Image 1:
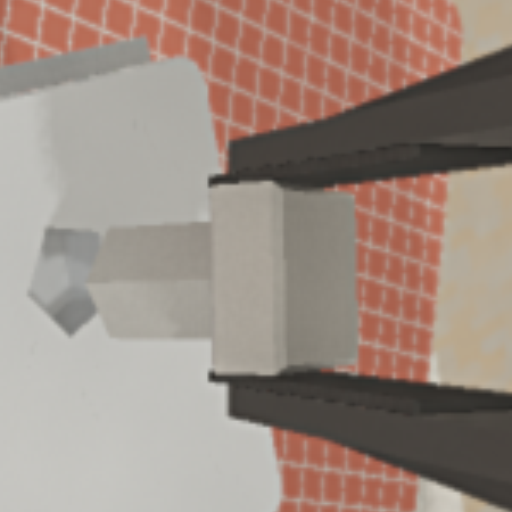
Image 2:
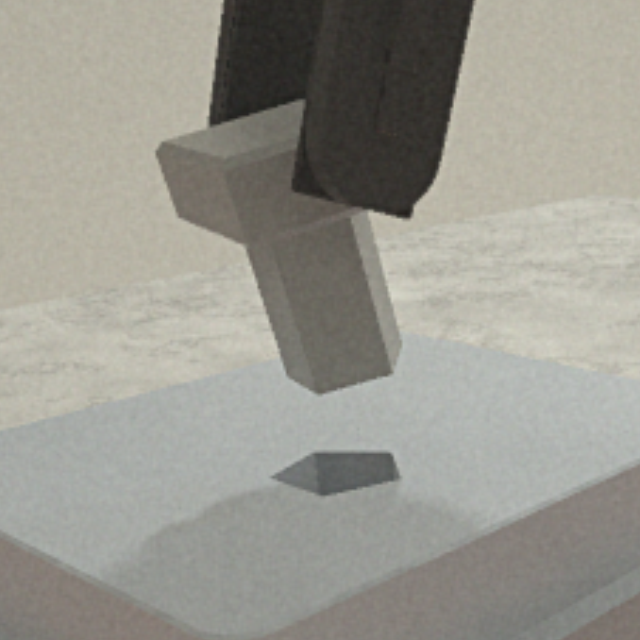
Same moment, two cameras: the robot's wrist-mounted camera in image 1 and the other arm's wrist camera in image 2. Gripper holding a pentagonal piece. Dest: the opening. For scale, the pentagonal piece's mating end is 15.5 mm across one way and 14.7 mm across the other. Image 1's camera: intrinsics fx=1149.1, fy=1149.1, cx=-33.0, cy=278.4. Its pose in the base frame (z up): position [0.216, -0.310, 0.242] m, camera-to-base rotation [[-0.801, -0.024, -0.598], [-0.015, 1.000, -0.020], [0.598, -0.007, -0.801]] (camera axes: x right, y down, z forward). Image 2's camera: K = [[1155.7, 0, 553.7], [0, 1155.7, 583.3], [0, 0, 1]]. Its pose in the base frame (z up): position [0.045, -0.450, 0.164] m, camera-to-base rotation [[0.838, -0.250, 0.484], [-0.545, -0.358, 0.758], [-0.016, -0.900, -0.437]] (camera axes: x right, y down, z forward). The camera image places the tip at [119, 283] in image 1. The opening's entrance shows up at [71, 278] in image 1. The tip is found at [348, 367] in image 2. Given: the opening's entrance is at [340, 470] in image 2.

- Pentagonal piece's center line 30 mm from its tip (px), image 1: [321, 278]
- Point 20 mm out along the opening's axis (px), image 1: [169, 276]
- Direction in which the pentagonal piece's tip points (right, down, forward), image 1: [-0.75, 0.02, 0.66]
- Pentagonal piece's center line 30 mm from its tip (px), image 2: [277, 124]
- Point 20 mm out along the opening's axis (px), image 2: [324, 318]
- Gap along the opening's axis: 13.2 mm
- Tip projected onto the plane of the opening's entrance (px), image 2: [357, 464]
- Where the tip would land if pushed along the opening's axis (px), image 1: [57, 283]
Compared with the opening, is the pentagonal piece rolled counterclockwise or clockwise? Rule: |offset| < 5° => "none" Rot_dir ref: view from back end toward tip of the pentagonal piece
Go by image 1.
Clockwise
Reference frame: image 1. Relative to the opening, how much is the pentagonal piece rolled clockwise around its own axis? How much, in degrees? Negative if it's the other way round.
+15.8
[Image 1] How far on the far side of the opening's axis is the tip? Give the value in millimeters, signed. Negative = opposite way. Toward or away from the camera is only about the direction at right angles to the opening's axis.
-2.9
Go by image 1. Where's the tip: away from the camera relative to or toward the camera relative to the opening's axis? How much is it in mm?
Toward, 2.9 mm
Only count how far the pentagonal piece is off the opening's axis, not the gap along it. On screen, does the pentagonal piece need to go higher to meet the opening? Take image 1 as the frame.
Yes
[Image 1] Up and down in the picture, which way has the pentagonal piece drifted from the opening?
Down
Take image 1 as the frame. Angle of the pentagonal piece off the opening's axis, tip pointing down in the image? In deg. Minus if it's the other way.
+0.9
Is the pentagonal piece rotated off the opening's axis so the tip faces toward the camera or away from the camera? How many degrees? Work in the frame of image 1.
Toward, 11.8°
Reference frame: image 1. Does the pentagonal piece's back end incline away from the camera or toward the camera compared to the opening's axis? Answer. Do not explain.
Away
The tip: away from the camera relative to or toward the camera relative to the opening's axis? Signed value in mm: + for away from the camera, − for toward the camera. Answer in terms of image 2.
+1.9
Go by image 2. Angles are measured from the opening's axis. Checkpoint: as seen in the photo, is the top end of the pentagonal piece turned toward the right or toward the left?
left
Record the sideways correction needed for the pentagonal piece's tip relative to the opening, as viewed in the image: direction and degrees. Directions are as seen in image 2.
Left, 10.4°
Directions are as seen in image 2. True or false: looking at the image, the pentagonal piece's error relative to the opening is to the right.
True
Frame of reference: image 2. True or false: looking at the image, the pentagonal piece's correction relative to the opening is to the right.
False
